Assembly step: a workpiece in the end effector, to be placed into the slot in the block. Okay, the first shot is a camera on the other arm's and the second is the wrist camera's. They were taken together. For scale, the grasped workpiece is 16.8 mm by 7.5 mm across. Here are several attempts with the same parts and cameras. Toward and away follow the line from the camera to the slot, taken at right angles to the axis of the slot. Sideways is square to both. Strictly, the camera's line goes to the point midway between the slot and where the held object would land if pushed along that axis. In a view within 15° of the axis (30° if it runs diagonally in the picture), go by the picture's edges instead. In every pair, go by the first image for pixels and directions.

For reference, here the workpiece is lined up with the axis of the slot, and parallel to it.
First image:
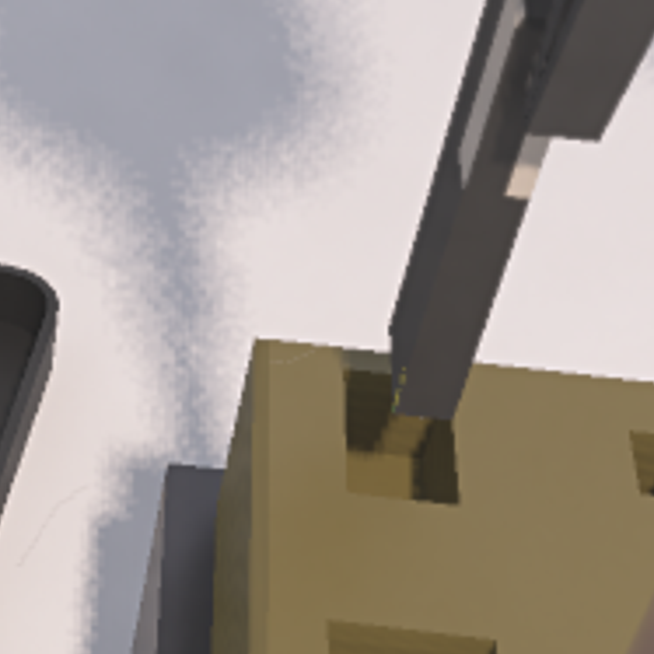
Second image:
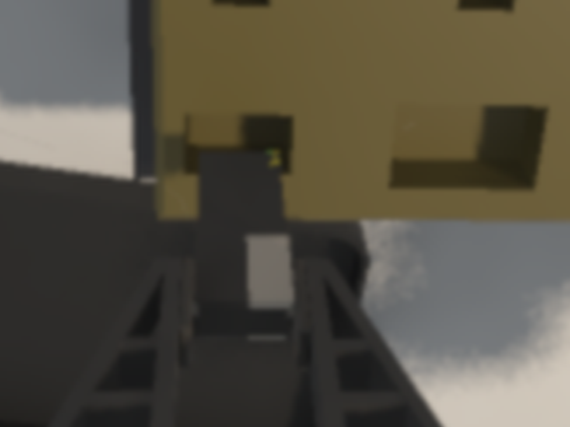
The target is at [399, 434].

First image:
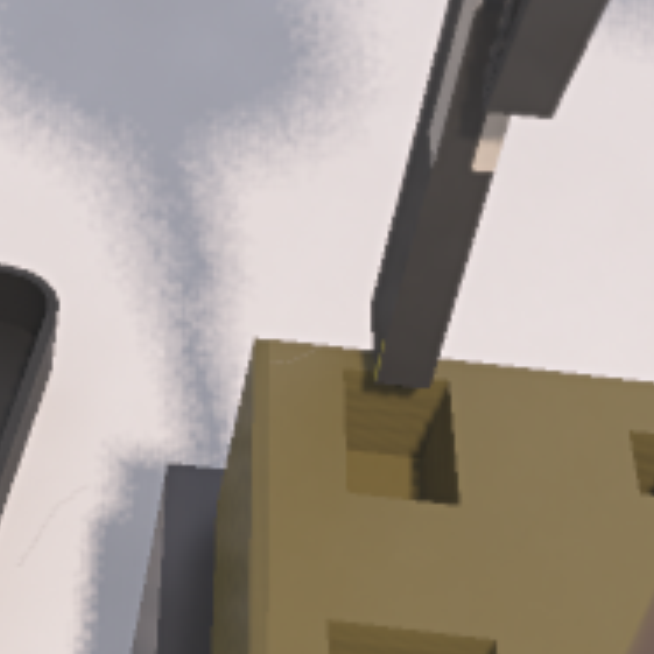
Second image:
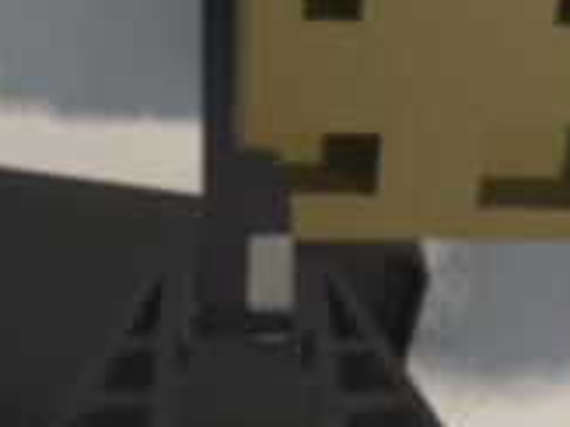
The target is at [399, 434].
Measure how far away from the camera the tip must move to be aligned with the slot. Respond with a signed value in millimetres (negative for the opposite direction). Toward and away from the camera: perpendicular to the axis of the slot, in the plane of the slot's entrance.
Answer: -15
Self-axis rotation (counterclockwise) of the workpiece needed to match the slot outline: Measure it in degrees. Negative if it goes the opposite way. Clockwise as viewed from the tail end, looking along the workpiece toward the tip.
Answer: 0
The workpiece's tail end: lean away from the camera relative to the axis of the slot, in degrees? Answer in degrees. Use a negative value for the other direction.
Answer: 2

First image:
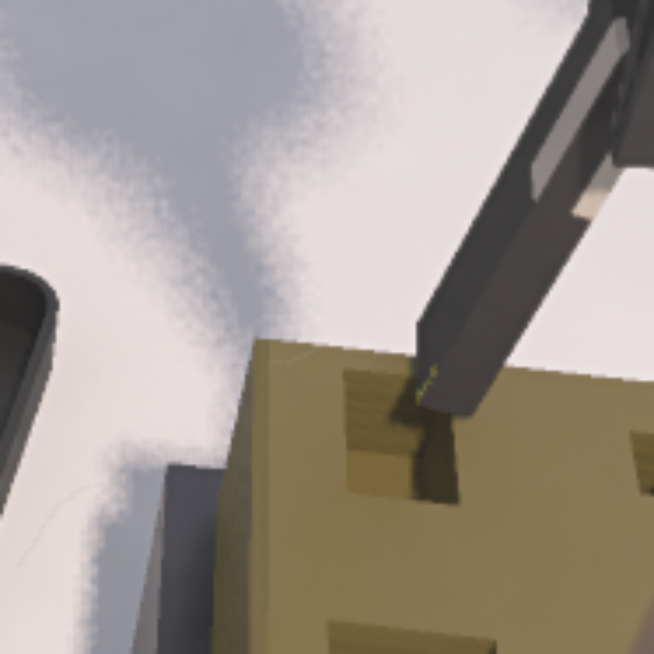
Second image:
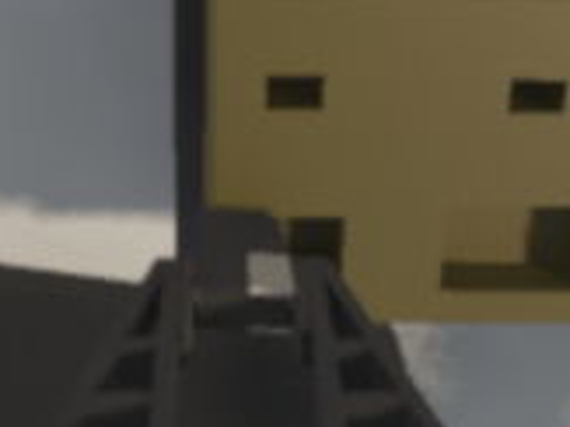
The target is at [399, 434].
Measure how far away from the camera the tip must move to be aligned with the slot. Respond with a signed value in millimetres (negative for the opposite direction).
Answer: -12
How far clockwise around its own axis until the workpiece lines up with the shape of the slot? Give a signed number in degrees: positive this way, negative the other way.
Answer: -2

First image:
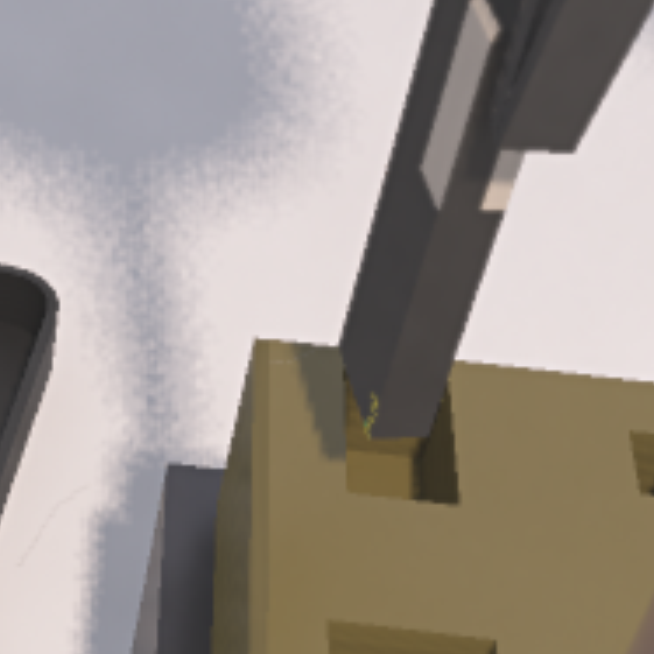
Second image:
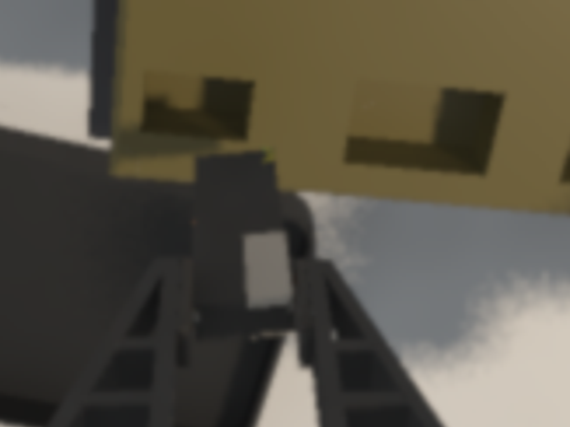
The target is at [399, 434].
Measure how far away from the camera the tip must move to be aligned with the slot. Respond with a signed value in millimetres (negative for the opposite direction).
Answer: 10
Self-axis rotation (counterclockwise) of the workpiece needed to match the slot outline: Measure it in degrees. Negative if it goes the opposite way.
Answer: -12
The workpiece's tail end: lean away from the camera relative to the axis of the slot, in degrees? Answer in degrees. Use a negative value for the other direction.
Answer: 0

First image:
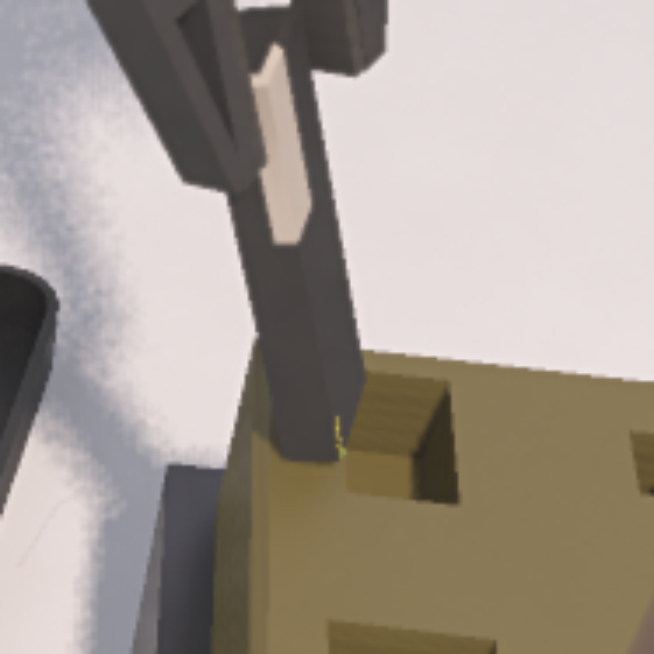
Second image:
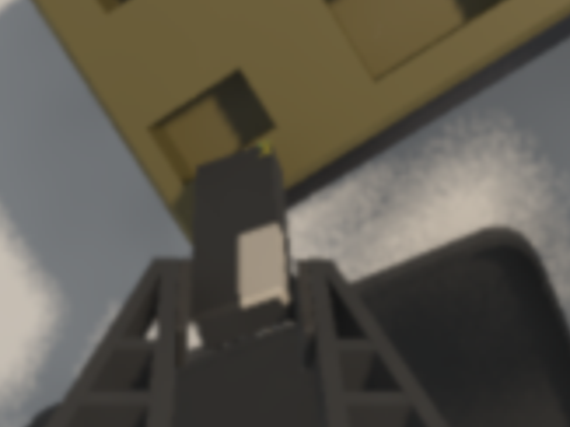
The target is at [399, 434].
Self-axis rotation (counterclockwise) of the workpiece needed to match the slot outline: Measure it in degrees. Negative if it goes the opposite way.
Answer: 13
